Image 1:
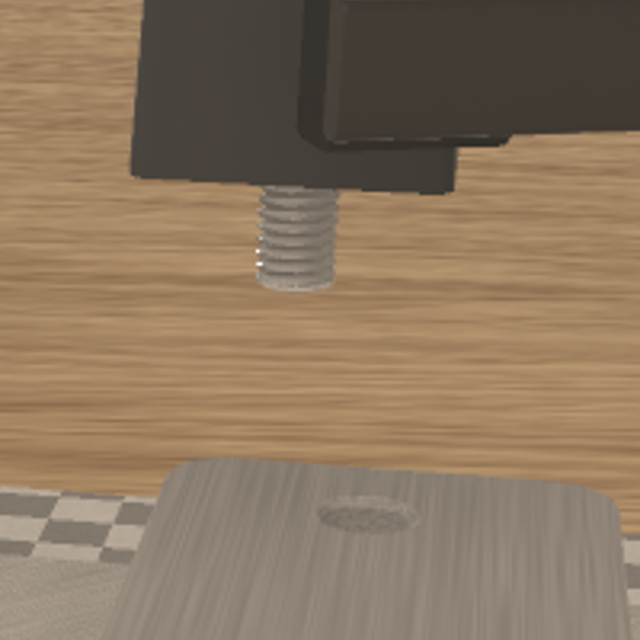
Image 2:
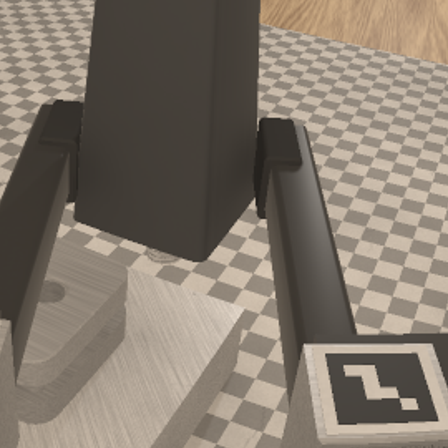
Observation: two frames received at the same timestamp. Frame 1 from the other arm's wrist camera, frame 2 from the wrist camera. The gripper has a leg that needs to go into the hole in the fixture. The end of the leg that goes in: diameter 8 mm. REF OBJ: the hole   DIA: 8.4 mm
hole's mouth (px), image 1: (366, 514)
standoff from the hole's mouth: 14.5 mm
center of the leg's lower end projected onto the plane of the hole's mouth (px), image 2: (160, 304)
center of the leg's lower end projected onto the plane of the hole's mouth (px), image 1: (286, 423)
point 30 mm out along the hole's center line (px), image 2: (45, 182)
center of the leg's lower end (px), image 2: (164, 255)
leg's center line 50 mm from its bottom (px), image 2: (177, 45)
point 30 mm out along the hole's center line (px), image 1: (391, 185)
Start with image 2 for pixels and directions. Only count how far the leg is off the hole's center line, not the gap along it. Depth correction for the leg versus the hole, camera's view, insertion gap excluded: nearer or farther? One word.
farther
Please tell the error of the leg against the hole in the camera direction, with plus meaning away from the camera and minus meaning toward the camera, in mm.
-3.7 mm
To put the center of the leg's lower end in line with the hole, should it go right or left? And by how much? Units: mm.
left, 26.0 mm
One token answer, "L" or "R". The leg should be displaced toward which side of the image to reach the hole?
L
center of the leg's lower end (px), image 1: (294, 281)
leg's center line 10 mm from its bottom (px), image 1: (300, 179)
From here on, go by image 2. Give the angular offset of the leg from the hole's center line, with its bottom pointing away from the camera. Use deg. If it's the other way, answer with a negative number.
-0.7
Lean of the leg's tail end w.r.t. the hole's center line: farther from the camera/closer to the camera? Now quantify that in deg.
farther, 0.7°
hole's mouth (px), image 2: (47, 289)
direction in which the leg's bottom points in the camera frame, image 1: [-0.02, 0.88, 0.47]
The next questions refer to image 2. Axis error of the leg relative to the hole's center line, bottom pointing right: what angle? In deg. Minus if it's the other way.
0.8
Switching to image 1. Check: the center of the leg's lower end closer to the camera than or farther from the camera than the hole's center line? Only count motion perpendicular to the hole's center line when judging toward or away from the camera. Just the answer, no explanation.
farther
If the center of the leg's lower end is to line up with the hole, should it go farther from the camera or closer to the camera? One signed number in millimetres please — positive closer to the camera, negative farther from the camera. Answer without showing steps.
24.9
